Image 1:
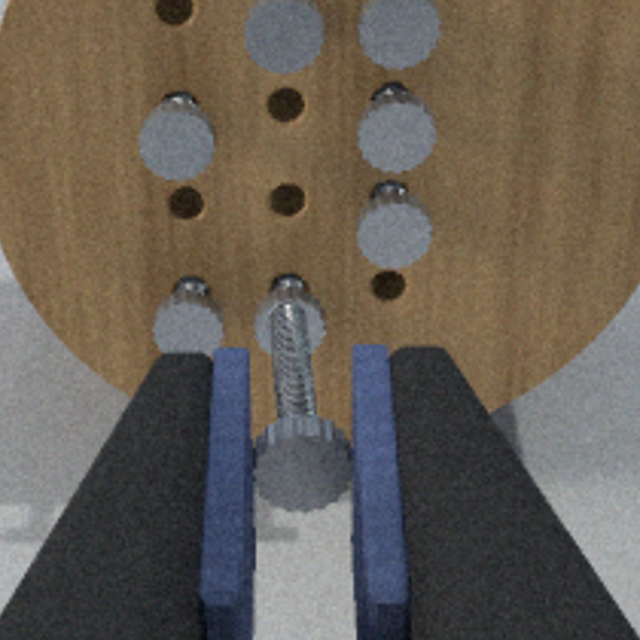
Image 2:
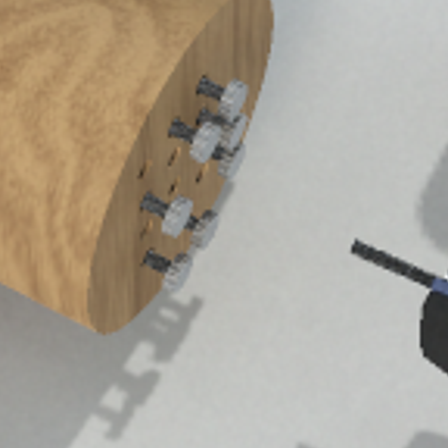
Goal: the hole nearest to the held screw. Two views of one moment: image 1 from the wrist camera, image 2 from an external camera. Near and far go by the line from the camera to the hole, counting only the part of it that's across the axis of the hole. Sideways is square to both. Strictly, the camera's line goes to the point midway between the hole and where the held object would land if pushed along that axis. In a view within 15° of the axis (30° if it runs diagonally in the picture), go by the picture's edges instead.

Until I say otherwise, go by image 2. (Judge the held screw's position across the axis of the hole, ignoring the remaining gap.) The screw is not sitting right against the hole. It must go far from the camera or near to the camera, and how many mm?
Near to the camera, by 1 mm.
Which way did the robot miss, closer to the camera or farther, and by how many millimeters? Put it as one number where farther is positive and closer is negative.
+1 mm
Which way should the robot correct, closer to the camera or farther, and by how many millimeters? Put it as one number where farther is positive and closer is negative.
-1 mm
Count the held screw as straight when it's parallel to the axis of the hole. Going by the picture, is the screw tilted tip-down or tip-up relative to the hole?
tip-down
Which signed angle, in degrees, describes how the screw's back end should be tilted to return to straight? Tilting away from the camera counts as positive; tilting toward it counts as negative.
-3°
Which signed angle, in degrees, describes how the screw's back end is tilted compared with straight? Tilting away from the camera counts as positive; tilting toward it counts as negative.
+3°
